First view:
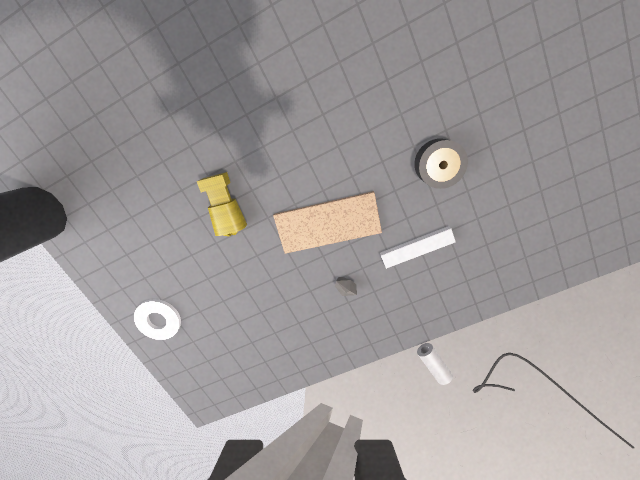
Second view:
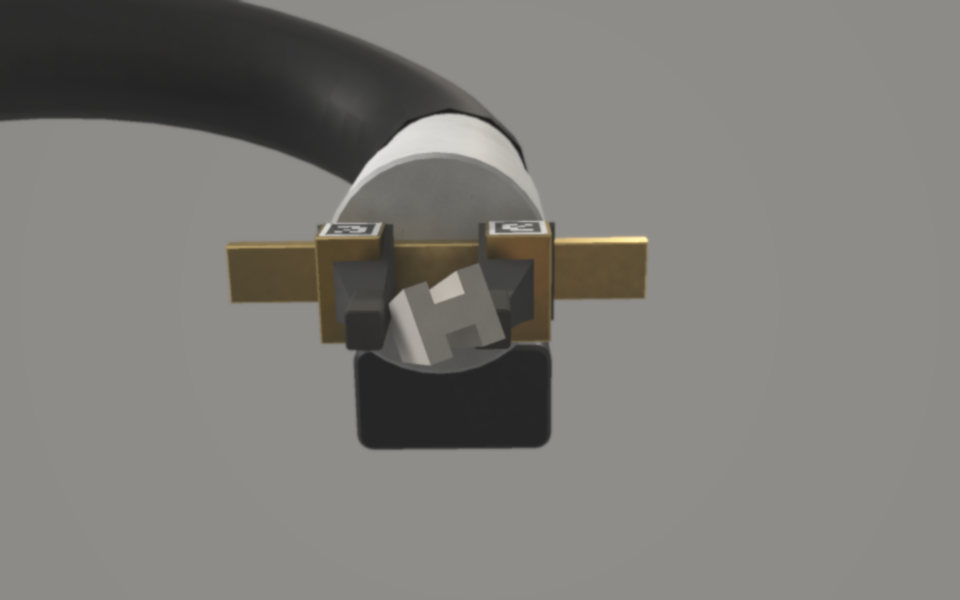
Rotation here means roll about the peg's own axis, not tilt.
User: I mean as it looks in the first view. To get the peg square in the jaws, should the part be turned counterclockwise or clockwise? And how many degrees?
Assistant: counterclockwise, 19 degrees

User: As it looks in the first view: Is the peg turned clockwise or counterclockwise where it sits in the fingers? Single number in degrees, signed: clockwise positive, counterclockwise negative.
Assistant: +19

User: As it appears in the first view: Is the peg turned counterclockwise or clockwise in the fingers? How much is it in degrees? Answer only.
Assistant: clockwise, 19 degrees

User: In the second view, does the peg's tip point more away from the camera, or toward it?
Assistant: toward
